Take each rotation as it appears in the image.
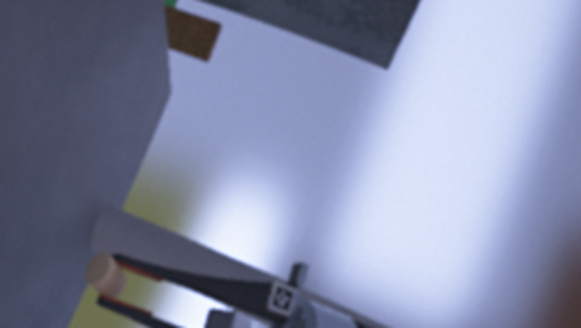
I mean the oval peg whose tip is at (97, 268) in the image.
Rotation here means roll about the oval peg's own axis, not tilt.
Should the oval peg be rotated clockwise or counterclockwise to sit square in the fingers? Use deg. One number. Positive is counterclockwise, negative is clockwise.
13
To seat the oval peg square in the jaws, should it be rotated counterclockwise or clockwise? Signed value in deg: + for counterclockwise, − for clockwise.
13
